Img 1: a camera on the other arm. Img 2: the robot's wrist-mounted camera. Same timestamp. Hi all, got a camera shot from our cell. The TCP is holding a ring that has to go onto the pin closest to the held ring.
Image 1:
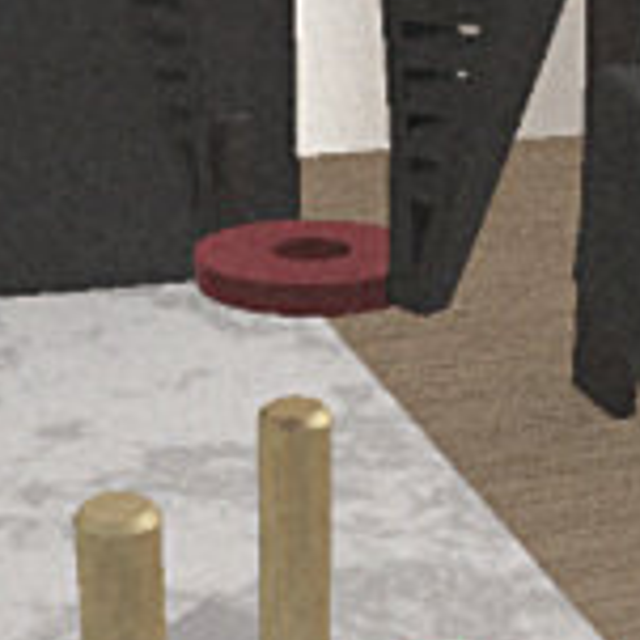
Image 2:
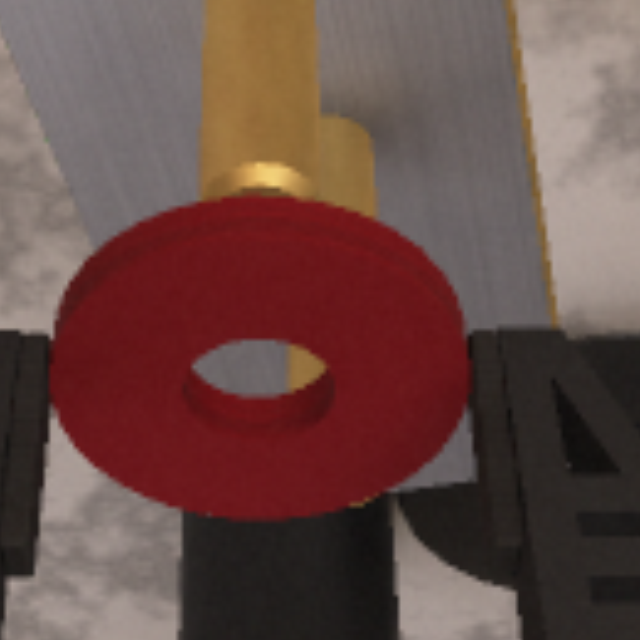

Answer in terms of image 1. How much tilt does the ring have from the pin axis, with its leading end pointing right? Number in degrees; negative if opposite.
-0.3
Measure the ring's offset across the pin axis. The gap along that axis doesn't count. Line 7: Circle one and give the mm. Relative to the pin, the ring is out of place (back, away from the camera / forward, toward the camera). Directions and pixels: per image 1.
Back, away from the camera, 2.5 mm
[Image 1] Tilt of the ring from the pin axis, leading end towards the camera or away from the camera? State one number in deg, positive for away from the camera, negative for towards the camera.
-0.6
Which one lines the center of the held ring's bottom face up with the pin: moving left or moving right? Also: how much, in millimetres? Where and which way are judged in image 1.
left, 2.4 mm
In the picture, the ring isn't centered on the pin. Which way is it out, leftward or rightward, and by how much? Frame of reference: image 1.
Rightward, 2.4 mm
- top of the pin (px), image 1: (295, 406)
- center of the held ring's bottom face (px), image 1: (310, 281)
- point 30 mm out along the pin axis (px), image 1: (293, 211)
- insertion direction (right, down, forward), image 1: [0.04, 0.97, 0.23]
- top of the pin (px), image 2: (261, 221)
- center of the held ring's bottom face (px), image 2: (259, 347)
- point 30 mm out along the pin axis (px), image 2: (262, 481)
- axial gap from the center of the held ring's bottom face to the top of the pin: 18.7 mm
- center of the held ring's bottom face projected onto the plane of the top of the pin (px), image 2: (258, 193)
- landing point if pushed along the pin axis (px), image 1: (311, 399)
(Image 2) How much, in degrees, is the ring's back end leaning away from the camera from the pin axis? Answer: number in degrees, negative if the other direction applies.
-0.6
